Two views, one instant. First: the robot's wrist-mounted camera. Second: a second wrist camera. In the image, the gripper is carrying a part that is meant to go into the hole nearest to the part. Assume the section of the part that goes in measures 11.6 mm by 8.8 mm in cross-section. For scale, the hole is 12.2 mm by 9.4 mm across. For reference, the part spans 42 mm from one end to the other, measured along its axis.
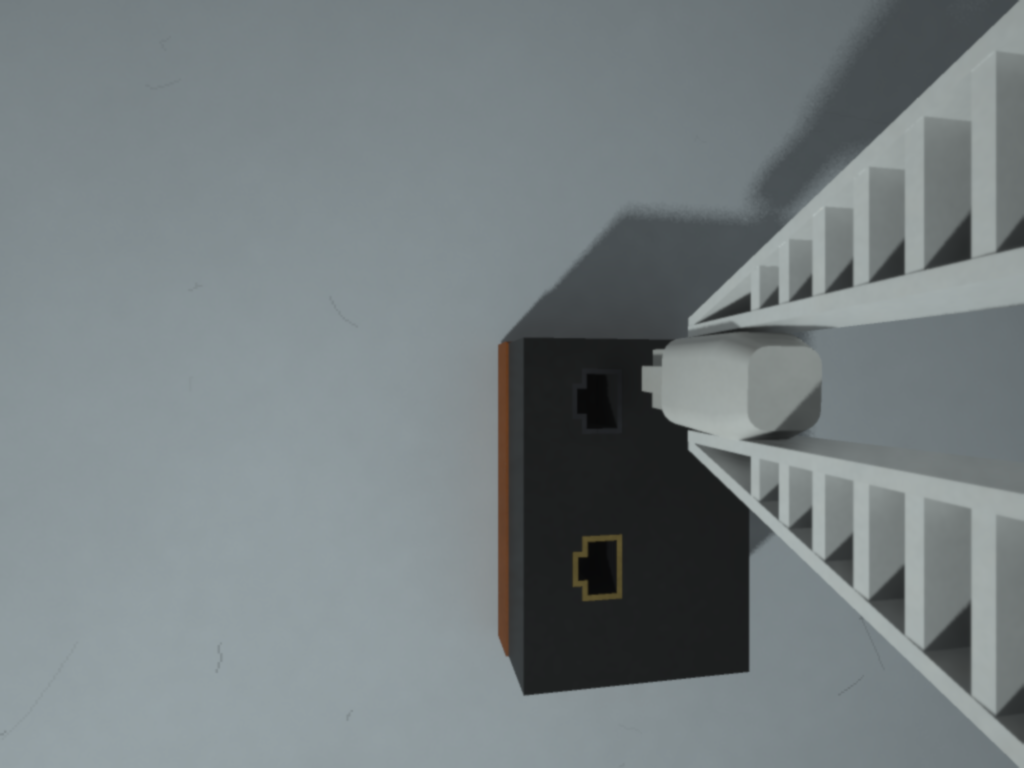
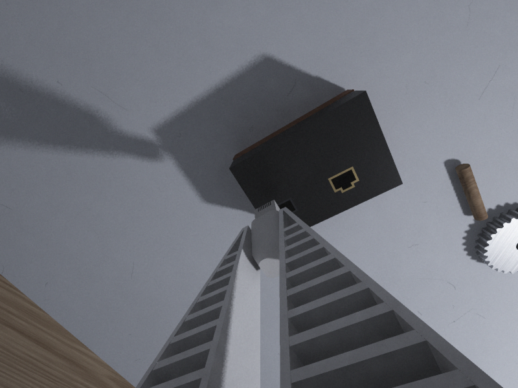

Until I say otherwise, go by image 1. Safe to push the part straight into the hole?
Not yet. Tilt the part's back end 2 degrees toward the top of the picture and 6 degrees away from the viewer, pivoting on its tip. Move the part 5.2 mm toward the bottom of the picture and 9.6 mm toward the viewer. Then guide it straight in.
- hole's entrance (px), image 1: (602, 401)
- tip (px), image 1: (668, 378)
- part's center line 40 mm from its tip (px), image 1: (776, 387)
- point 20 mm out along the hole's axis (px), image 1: (639, 404)
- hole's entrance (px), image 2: (283, 209)
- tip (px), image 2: (267, 209)
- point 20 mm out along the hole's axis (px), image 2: (285, 227)
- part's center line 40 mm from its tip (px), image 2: (275, 262)
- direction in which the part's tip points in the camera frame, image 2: [-0.05, -0.44, 0.90]
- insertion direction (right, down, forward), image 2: [0.04, -0.38, 0.92]
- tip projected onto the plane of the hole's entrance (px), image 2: (267, 199)
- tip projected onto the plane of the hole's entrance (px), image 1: (643, 379)
